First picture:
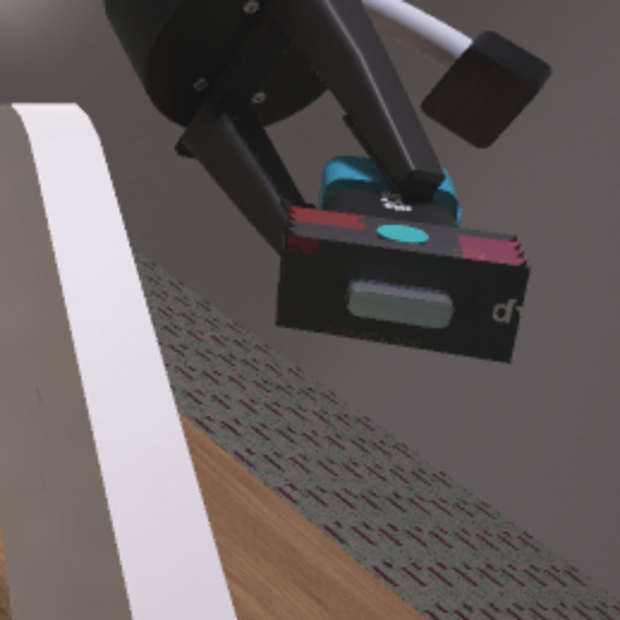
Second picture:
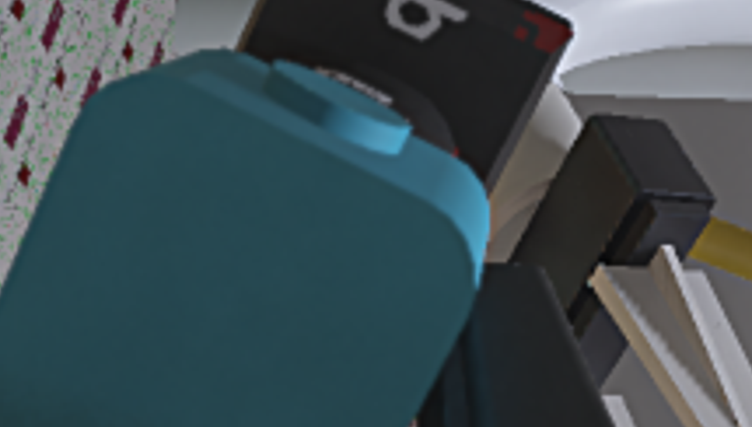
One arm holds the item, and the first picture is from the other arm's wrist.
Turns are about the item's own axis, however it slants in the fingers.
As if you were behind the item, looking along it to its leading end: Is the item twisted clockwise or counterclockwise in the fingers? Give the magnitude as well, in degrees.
Clockwise, 23°
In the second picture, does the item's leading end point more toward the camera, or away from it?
Away
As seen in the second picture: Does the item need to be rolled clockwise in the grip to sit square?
No
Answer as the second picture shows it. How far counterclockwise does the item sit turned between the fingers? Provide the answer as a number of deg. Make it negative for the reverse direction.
-23
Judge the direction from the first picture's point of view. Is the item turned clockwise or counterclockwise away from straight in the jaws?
Counterclockwise
